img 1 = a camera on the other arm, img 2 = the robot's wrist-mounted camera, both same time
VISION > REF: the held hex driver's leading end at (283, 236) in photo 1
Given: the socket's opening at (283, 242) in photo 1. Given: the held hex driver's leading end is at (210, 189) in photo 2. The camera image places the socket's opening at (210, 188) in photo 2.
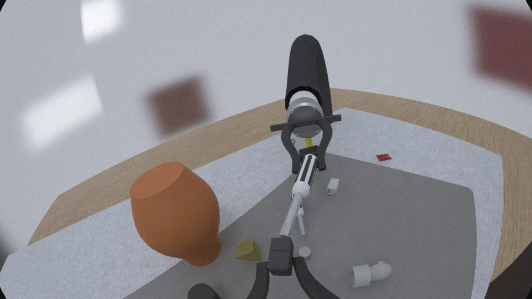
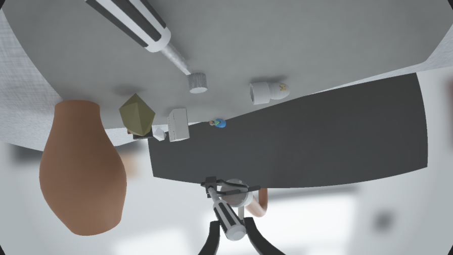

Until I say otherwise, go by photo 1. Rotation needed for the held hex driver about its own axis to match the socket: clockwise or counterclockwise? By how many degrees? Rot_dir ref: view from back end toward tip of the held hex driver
Can't tell exactly from this view: somewhere between 5 deg clockwise and 38 deg counterclockwise. I'd look again from closer, or from another side.
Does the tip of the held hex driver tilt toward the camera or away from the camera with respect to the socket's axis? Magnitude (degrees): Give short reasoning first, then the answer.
Tip at (283, 236)
50 mm back along its center line: (301, 188)
If it were straight, that would be at (287, 188)
The difference has a component of 2.2 px toward the camera
At about 0.77 px/mm, that's 2.2 / 0.77 = 2.9 mm
Its back end leans asin(2.9 / 50) = 3° that way, so its tip points away from the camera
=> 3 deg away
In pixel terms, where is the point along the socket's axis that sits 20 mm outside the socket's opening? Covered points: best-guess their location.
(285, 219)
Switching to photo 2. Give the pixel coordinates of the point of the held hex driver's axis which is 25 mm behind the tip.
(215, 198)
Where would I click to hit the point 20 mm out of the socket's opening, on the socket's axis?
(210, 195)
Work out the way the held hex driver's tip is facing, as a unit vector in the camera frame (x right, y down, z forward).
[-0.29, 0.00, 0.96]
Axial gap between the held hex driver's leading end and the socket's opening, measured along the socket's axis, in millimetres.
4.5 mm
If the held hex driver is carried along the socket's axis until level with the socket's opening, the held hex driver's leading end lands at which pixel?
(210, 188)
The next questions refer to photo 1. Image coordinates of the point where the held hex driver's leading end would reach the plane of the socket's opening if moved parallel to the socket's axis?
(283, 242)
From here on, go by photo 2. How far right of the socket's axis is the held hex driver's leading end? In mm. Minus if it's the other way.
0.1
